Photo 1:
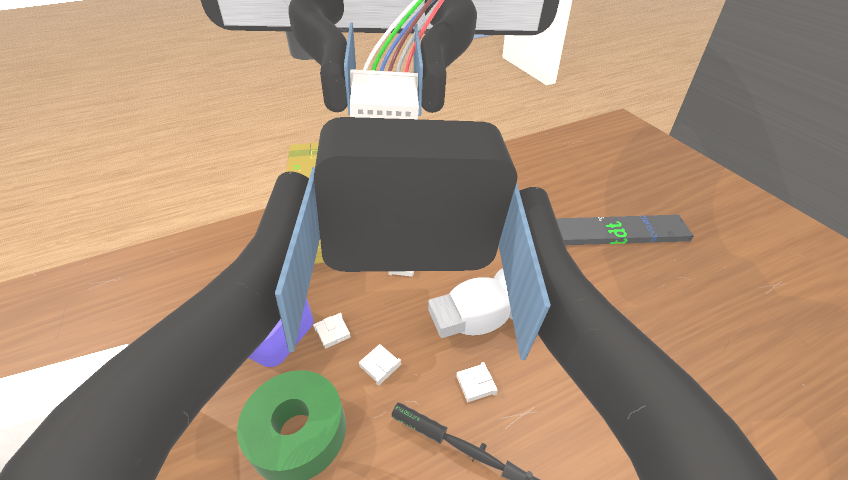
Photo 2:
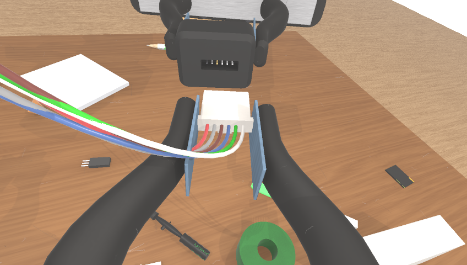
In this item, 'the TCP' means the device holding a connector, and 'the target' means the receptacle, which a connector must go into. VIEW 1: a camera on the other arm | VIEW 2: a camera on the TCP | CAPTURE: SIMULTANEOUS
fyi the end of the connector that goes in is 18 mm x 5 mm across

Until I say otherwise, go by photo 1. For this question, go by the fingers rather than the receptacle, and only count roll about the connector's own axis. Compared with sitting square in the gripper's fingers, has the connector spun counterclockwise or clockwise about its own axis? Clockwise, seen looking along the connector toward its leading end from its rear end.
counterclockwise

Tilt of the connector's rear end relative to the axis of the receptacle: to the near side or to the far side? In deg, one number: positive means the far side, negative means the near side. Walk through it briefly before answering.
Leading end at (384, 112)
10 mm back along its center line: (384, 94)
If it were straight, that would be at (383, 95)
The difference has a component of 1.2 px to the near side
At about 3.39 px/mm, that's 1.2 / 3.39 = 0.4 mm
Its rear end leans asin(0.4 / 10) = 2° that way, so its leading end points to the far side
Answer: -2

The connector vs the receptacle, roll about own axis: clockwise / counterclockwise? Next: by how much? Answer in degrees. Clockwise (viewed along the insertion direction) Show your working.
Across its leading end, its midline runs from (350, 111) to (418, 114)
Matched to the receptacle, that would run from (350, 111) to (418, 114)
So it's rolled about 0°
Answer: 0°

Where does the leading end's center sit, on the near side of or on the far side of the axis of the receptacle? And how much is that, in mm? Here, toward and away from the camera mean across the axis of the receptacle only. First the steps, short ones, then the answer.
Photo 1: leading end at (384, 112), receptacle at (400, 174)
Photo 2: leading end at (226, 95), receptacle at (219, 65)
Let g be the gap along the axis, d the offset away from photo 1's camera, and s the offset to the right in photo 1
s ≈ -2.8 mm
In photo 1 it looks 16.4 mm out along the axis: 0.58 g - 0.81 d - 0.02 s = 16.4
In photo 2 it looks 11.8 mm out along the axis: 0.5 g + 0.86 d - 0.08 s = 11.8
Solving: g = 25.9 mm, d = -1.6 mm
Answer: near side, 1.6 mm

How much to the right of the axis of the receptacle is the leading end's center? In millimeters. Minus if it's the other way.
-2.8

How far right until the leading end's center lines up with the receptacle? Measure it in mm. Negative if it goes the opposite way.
2.8
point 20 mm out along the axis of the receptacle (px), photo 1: (396, 128)
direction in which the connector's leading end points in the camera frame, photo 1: [0.06, 0.72, -0.69]
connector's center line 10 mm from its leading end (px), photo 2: (225, 111)
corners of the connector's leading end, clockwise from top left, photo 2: (203, 89), (248, 91), (247, 101), (204, 99)
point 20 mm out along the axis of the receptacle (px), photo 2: (219, 89)
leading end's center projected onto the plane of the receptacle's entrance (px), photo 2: (225, 63)
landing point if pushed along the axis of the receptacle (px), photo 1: (387, 169)
